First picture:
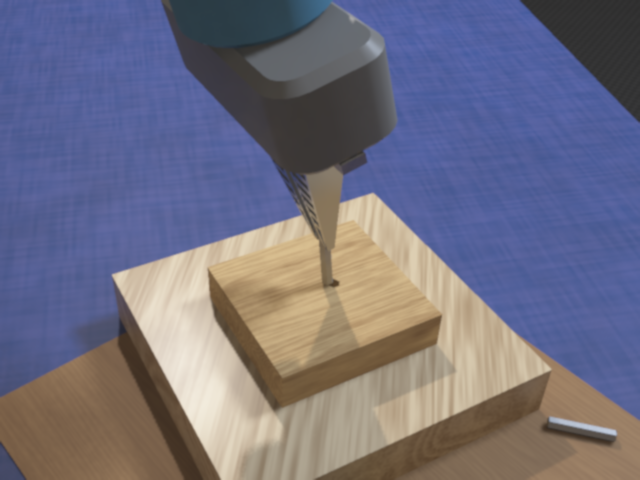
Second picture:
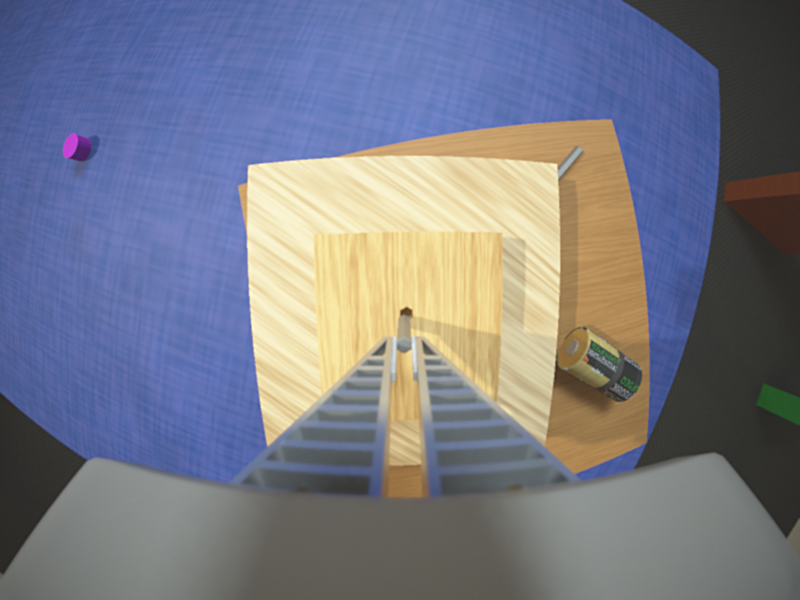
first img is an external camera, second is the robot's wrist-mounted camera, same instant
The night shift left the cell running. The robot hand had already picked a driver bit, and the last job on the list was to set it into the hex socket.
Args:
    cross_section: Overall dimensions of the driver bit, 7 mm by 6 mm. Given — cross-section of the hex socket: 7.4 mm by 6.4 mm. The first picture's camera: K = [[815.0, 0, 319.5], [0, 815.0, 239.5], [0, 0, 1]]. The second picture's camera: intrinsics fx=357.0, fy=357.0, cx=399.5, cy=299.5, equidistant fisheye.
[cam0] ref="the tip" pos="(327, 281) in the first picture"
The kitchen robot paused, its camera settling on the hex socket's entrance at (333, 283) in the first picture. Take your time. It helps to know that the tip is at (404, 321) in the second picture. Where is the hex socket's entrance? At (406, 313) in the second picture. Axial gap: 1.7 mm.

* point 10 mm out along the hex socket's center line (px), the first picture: (334, 269)
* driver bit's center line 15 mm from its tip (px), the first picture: (326, 261)
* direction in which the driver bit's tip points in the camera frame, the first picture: [0.06, 0.77, 0.63]
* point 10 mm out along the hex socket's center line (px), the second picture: (407, 317)
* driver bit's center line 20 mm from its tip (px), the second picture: (404, 333)
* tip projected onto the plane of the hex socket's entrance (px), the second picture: (404, 320)
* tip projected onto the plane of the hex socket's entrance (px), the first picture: (327, 283)
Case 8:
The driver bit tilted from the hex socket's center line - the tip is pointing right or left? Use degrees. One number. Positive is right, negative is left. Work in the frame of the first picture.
5.1
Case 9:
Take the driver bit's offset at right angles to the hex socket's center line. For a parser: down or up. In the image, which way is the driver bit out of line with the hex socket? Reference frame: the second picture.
down
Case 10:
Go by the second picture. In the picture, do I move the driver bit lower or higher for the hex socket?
Move it higher in the picture.
